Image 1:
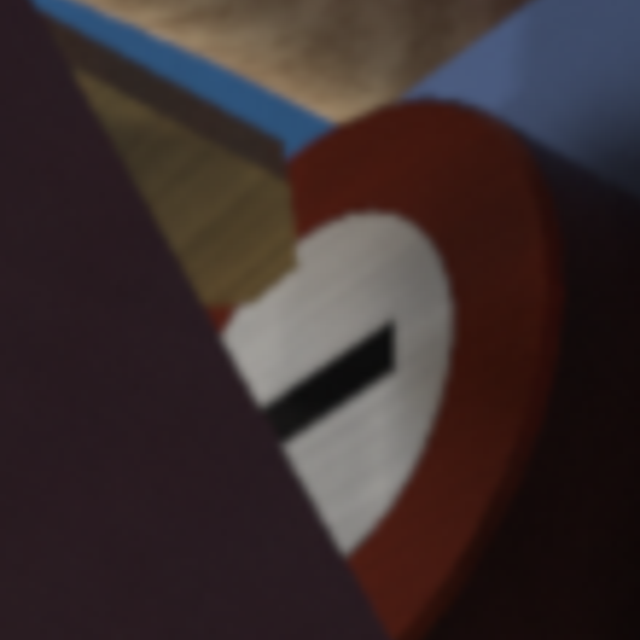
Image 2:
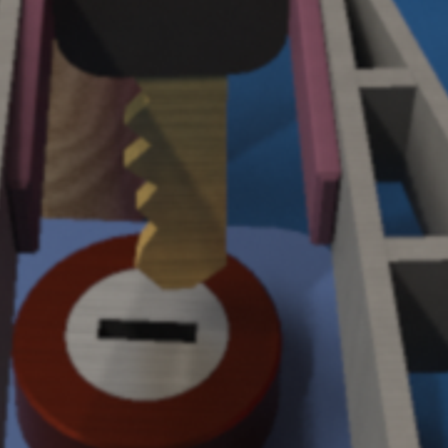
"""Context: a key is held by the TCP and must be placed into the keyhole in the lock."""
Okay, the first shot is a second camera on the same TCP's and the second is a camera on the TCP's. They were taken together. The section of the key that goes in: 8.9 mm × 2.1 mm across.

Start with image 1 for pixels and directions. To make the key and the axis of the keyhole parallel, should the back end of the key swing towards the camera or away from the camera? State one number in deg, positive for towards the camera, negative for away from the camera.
0
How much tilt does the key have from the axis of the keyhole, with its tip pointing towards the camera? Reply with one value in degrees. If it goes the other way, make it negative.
0
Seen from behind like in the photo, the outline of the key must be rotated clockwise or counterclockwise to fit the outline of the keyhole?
clockwise
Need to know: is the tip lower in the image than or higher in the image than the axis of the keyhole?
higher
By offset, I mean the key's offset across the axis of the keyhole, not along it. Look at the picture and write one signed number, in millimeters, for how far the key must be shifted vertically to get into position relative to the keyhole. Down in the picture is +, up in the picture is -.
+3.7 mm
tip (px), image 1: (272, 264)
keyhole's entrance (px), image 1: (311, 401)
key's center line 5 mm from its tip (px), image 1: (163, 207)
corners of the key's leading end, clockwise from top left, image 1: (247, 263), (293, 223), (298, 266), (251, 306)
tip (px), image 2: (177, 280)
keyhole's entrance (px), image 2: (147, 331)
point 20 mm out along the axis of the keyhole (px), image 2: (145, 171)
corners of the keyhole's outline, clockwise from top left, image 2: (99, 318), (197, 322), (196, 343), (96, 339)
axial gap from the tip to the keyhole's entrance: 3.9 mm
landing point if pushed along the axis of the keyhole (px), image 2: (176, 309)
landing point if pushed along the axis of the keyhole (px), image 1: (355, 310)
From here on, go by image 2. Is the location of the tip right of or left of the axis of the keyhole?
right
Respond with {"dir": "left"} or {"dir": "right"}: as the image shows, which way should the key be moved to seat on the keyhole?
{"dir": "left"}
